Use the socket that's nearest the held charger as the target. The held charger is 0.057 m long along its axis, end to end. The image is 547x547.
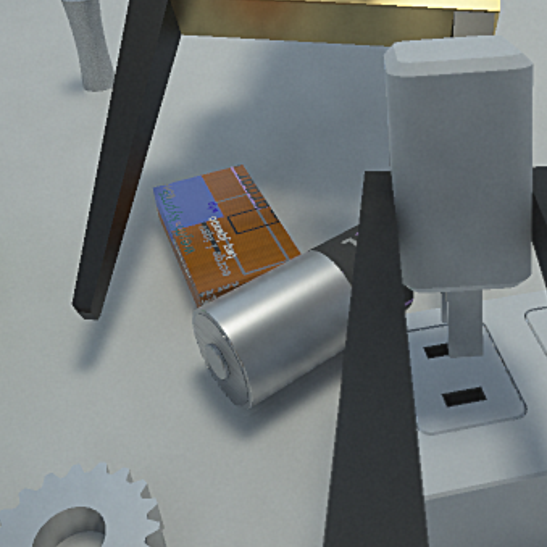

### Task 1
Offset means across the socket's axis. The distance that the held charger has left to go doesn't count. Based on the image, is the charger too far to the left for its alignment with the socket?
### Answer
No
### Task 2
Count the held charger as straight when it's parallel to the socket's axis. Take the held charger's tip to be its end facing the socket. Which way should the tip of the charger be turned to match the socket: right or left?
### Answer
Left
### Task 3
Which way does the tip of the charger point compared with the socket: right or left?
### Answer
Right
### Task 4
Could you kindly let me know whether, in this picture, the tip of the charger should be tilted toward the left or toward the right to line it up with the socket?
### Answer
The tip should be tilted toward the left.
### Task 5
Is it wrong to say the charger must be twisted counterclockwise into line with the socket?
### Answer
No
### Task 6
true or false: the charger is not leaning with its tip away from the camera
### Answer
true
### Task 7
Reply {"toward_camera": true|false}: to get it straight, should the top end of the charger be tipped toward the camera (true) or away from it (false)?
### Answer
{"toward_camera": true}
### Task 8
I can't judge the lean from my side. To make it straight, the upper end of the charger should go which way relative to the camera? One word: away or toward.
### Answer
toward
